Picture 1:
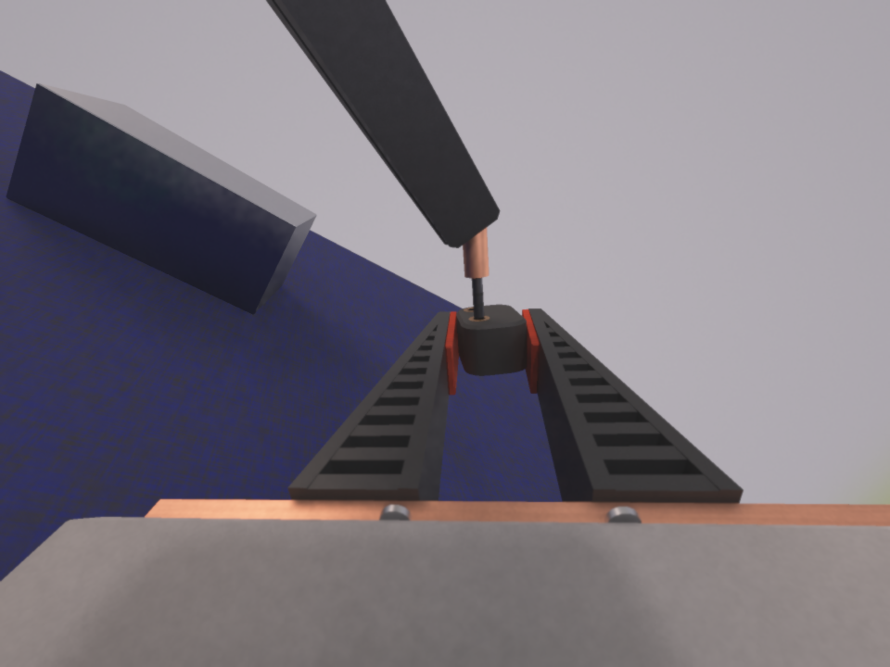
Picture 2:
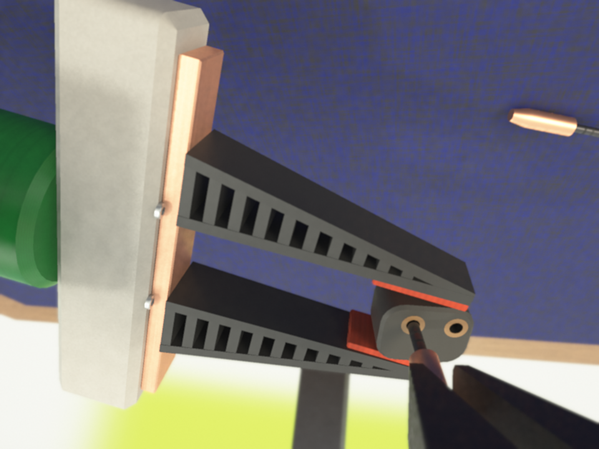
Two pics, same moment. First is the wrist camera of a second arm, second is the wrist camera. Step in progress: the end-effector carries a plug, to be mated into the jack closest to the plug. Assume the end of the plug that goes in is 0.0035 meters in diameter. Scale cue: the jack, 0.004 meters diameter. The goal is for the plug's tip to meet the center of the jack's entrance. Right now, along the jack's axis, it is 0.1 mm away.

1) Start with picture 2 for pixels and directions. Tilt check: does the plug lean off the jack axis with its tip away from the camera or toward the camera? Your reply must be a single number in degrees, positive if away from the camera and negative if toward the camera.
0
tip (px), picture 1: (479, 318)
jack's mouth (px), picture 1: (479, 318)
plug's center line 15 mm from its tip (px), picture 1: (476, 272)
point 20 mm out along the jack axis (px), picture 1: (475, 257)
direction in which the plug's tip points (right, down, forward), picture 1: [0.08, 0.95, 0.29]
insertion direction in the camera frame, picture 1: [0.08, 0.95, 0.29]
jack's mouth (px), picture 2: (413, 325)
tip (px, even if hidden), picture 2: (413, 325)
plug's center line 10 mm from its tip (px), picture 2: (420, 349)
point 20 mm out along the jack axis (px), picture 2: (428, 376)
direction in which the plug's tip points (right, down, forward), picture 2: [0.02, -0.47, 0.88]
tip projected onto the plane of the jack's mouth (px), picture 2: (413, 325)
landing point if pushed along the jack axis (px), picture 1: (479, 318)
